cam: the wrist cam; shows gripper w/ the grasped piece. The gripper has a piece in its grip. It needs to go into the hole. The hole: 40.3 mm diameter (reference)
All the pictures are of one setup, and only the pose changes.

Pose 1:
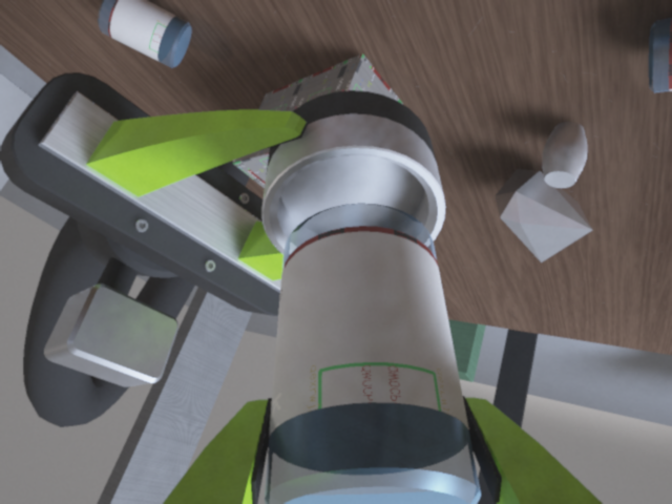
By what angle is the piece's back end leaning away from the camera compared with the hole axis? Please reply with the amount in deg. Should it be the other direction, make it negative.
0
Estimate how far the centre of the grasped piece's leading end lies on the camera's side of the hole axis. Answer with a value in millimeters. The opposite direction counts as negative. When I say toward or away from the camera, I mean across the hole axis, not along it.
1
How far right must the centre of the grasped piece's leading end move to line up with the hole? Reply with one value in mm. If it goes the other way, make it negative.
-1
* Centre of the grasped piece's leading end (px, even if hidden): (358,251)
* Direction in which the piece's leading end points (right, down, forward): [-0.01, -0.76, 0.65]
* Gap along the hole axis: 12 mm

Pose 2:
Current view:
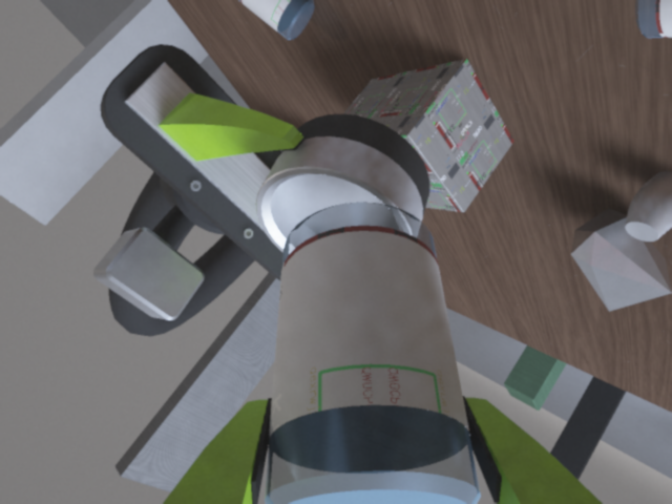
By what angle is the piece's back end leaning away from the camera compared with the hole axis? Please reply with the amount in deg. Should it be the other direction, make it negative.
-6
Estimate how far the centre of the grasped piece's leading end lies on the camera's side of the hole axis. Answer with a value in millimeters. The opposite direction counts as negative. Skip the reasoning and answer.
17
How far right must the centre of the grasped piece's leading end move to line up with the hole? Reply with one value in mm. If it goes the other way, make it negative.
-8
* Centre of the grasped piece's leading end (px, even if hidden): (358,249)
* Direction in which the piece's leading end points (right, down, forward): [-0.01, -0.77, 0.64]
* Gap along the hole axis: 15 mm

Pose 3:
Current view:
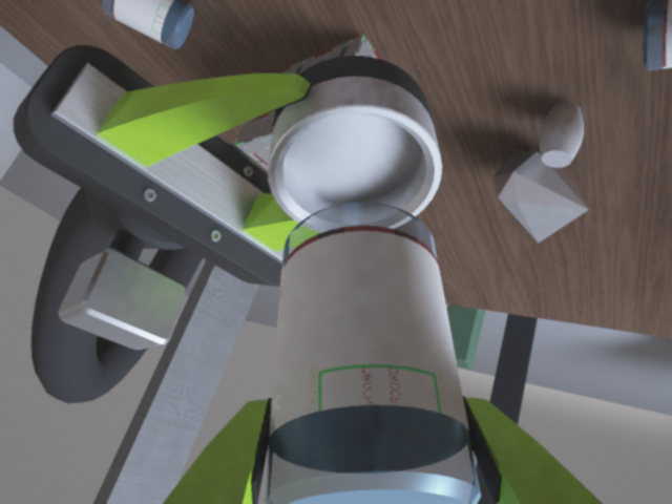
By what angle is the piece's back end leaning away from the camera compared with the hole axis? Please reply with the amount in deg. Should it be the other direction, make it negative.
0
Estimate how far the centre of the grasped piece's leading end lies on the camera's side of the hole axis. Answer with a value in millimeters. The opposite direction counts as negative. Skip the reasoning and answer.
0
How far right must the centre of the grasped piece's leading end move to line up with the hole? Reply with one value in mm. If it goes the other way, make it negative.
0
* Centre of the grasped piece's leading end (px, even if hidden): (358,249)
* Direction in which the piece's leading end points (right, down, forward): [-0.01, -0.77, 0.64]
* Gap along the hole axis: 25 mm
